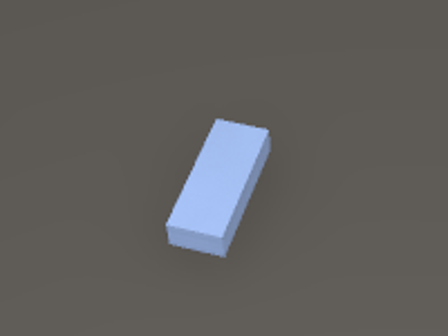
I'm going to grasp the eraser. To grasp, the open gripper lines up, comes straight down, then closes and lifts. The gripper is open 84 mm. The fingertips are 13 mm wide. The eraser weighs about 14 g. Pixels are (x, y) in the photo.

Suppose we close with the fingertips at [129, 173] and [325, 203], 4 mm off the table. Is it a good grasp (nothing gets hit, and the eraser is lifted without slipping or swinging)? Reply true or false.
true
